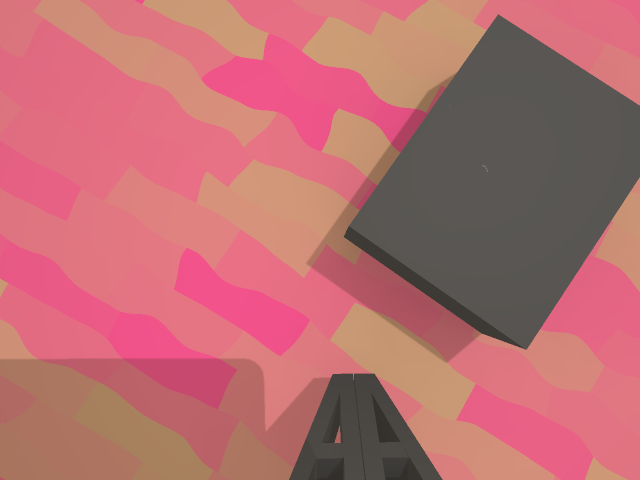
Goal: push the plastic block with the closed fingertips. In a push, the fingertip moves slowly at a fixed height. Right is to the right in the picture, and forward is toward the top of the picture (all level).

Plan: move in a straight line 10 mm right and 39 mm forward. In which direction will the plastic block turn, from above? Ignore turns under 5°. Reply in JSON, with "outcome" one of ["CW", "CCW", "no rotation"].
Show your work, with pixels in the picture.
The push goes from [353, 388] to [392, 223].
In the picture, it goes mostly up.
The center of mass is at [489, 188]. Projected to the push's height, it's at [484, 190].
The push's line passes left of the center of mass.
Pushing up, left of the center of mass, turns it clockwise.
Answer: {"outcome": "CW"}

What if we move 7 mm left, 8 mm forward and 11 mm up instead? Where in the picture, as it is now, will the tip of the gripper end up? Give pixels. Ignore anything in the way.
[323, 364]
